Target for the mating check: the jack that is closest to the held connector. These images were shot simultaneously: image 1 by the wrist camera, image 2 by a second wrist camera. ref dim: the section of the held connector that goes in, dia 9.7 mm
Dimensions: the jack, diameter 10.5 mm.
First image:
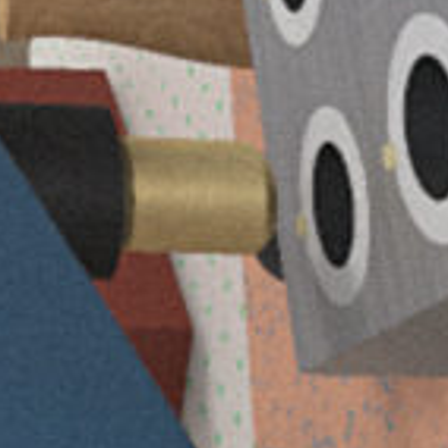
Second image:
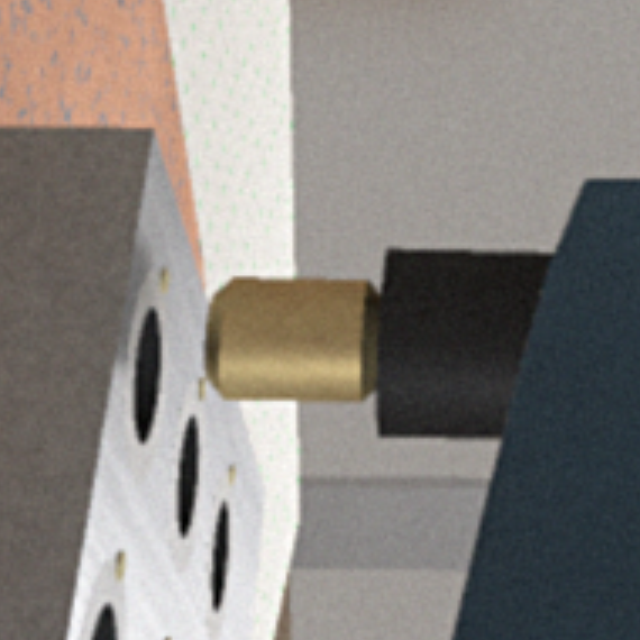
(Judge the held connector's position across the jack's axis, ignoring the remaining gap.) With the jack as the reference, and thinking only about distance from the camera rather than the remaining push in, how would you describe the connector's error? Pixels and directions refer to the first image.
Further from the camera than the target
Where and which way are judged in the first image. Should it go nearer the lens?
Yes
